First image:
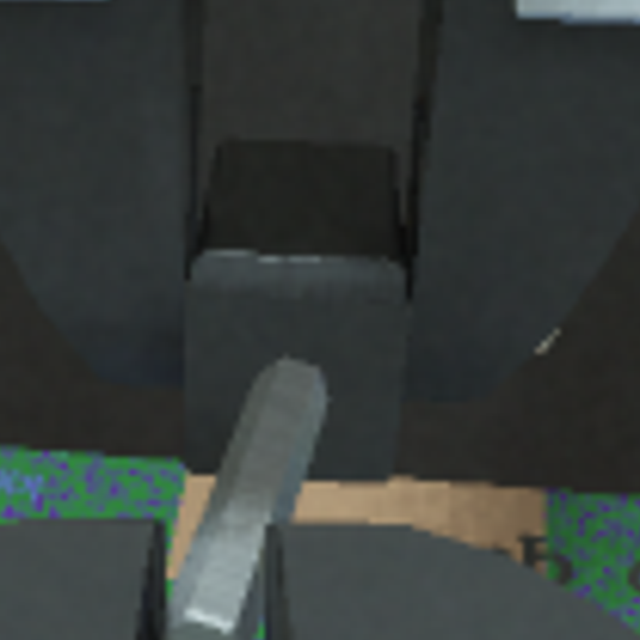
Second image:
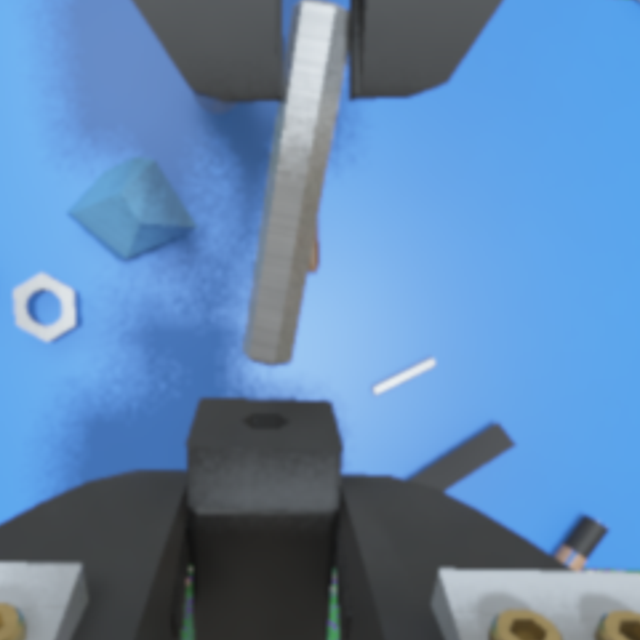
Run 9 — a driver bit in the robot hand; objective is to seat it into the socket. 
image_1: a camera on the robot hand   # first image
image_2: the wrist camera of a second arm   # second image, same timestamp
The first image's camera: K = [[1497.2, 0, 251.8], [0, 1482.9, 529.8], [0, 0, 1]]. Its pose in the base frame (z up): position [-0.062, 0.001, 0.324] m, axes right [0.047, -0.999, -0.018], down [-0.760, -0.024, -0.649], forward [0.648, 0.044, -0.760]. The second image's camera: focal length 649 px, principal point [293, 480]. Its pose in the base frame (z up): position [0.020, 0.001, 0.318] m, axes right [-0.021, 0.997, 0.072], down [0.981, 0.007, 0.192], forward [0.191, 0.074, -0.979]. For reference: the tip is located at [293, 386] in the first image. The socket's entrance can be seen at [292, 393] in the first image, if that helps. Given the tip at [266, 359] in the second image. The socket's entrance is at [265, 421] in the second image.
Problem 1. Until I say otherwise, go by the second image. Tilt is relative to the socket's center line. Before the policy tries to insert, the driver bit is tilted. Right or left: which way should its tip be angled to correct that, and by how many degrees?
Right, 8 degrees
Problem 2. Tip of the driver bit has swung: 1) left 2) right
1
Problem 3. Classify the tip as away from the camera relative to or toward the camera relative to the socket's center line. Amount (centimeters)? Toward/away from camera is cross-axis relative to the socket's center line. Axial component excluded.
toward, 0.60 cm
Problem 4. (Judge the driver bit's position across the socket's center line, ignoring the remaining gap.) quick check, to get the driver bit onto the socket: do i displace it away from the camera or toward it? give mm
away from the camera, 6.0 mm
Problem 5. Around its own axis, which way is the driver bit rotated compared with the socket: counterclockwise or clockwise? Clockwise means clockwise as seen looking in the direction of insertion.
clockwise
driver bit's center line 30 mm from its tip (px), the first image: [210, 622]
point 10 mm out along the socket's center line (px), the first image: [288, 455]
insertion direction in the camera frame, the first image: [0.05, -0.57, 0.82]
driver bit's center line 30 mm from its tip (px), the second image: [318, 43]
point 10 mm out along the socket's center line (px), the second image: [267, 342]
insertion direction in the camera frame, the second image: [-0.04, 0.90, 0.44]
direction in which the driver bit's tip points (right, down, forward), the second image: [-0.18, 0.89, 0.42]
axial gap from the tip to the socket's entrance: 0.96 cm
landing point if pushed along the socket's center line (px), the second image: [264, 439]
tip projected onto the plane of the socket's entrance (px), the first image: [296, 329]
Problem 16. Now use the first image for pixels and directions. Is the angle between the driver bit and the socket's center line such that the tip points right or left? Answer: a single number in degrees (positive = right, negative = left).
8
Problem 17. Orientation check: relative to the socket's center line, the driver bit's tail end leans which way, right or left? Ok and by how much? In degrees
left, 8°
